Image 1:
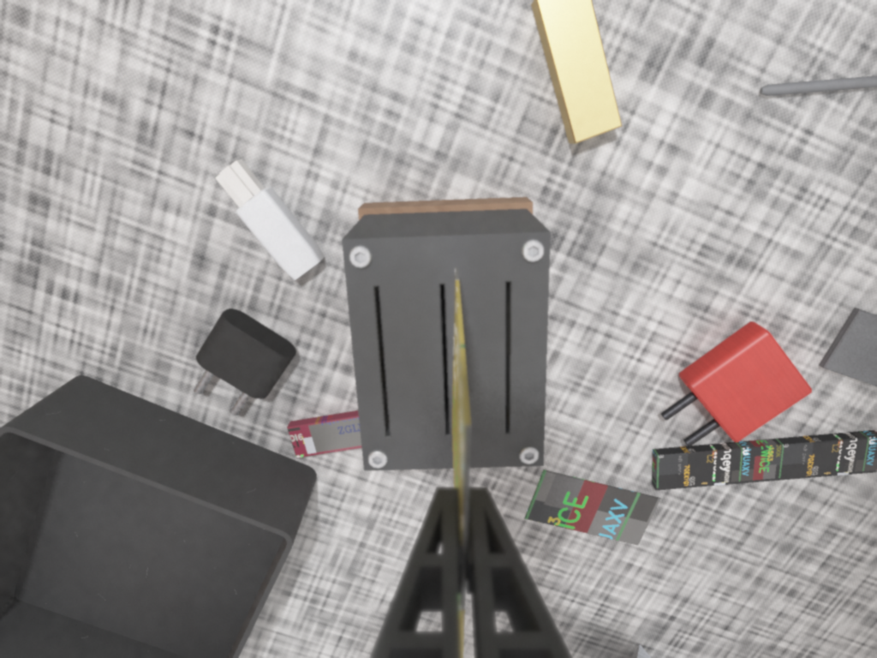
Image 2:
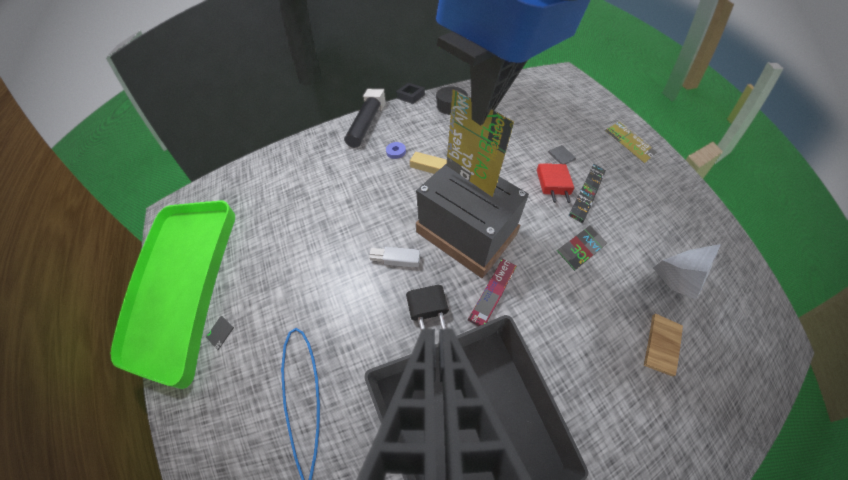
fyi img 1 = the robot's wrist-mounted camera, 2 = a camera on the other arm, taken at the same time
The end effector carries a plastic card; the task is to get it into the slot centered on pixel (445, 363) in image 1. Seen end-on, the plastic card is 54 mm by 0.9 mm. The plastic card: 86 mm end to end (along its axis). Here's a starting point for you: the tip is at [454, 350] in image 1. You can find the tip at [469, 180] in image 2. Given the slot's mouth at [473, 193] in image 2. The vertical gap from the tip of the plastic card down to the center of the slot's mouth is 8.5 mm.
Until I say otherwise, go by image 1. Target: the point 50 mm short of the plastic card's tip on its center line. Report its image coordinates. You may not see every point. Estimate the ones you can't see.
[458, 440]

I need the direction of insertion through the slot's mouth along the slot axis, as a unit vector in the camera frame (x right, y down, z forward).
[0.01, -0.34, 0.94]

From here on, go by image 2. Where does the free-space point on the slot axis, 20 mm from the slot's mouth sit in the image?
[475, 178]

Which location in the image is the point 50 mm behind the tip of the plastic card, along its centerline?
[476, 140]

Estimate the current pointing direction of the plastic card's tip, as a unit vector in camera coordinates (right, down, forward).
[-0.01, 0.50, 0.87]

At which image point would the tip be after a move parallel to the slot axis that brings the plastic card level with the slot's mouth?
[468, 186]

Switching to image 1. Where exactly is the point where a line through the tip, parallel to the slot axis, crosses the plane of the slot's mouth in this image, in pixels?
[454, 340]

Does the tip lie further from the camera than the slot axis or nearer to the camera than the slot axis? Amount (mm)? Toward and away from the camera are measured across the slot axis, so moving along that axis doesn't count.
nearer, 8.1 mm

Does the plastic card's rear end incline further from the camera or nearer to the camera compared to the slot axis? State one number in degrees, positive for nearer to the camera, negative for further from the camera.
-2.9

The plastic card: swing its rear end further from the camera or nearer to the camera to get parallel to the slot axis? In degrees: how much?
nearer, 2.9°

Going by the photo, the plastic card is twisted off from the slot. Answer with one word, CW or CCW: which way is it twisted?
CW

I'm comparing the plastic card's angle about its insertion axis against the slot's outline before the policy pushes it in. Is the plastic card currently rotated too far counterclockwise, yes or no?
No.

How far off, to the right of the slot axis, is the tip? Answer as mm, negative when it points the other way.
+3.3

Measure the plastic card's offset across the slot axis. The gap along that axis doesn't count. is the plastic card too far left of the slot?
no
